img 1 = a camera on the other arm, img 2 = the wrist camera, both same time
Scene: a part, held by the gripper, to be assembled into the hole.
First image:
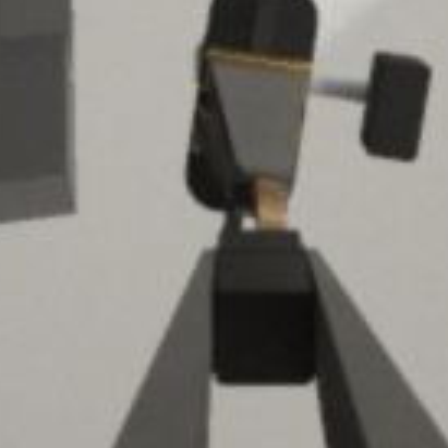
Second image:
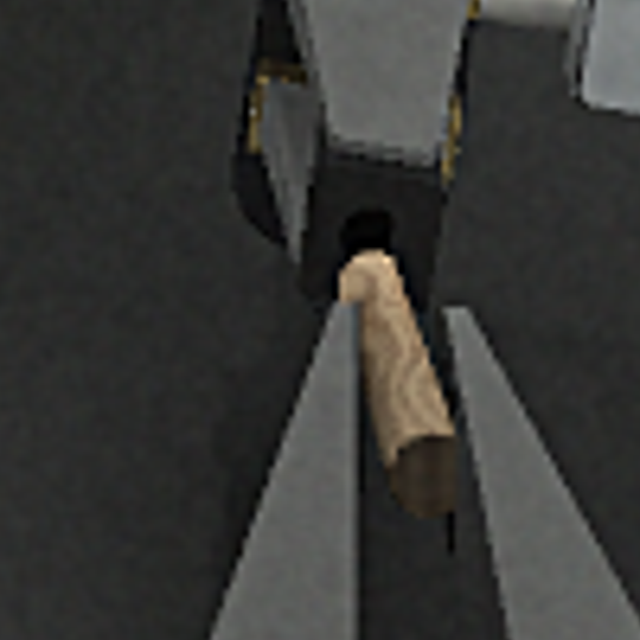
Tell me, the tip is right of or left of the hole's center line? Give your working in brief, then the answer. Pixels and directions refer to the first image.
Tip at (271, 228), hole at (259, 270)
Gap along the axis ≈ 26.8 mm
Pushed straight in, it lands at (276, 274)
Its miss has a component of 16.9 px right
Scale that way ≈ 4.18 px/mm
Offset = 16.9 / 4.18 = 4.0 mm
Answer: Right

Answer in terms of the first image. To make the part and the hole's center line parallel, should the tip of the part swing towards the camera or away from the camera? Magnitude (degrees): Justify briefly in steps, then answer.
Tip at (271, 228)
20 mm back along its center line: (267, 193)
If it were straight, that would be at (268, 202)
The difference has a component of 9.0 px towards the camera
At about 3.28 px/mm, that's 9.0 / 3.28 = 2.7 mm
Its back end leans asin(2.7 / 20) = 8° that way, so its tip points away from the camera
Answer: 8 degrees towards

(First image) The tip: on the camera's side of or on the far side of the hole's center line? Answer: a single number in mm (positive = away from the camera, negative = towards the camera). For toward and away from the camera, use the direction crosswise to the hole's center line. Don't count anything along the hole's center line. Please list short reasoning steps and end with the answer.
The first image: tip at (271, 228), hole at (259, 270)
The second image: tip at (371, 285), hole at (371, 239)
Let g be the gap along the axis, d the offset away from the first image's camera, and s the offset to the right in the first image
s ≈ 4.1 mm
In the first image it looks 10.2 mm out along the axis: 0.42 g - 0.91 d + 0.02 s = 10.2
In the second image it looks -0.1 mm across the axis (right is positive): -0.96 d + 0.28 s = -0.1
Solving: g = 26.9 mm, d = 1.3 mm
Answer: 1.3

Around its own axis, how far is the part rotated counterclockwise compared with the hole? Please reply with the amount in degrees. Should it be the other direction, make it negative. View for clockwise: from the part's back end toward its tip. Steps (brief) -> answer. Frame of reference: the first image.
Across its tip, its midline runs from (255, 226) to (287, 231)
Matched to the hole, that would run from (254, 229) to (287, 228)
So it's rolled about 9° counterclockwise
Answer: 9

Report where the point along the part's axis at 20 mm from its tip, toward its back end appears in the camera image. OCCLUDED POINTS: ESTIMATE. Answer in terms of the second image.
(396, 362)

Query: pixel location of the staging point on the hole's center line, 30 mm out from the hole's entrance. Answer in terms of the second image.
(373, 329)

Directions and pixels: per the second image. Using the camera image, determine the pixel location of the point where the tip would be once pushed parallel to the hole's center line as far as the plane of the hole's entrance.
(370, 210)

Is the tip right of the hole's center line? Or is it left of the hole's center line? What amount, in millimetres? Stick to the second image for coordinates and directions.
0.1 mm left
